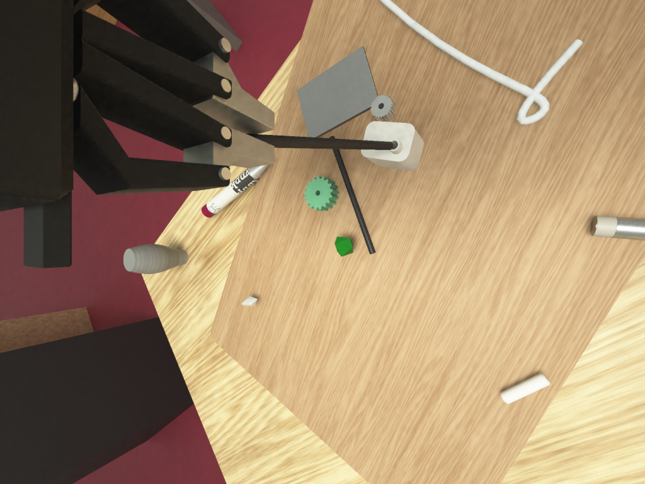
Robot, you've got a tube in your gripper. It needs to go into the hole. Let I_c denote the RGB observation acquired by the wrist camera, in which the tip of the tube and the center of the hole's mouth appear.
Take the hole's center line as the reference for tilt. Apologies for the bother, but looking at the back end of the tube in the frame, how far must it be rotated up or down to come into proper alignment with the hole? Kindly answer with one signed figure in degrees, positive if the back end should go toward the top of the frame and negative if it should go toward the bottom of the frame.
+12°
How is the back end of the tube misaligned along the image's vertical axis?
Tilted down
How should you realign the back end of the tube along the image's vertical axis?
Tilt it up
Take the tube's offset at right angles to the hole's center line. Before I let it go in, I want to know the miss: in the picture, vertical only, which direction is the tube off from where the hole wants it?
Down
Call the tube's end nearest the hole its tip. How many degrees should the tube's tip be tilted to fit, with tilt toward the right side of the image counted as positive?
-15°
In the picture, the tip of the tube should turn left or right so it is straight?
left
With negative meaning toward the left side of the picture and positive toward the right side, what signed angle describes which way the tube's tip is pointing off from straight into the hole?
+15°
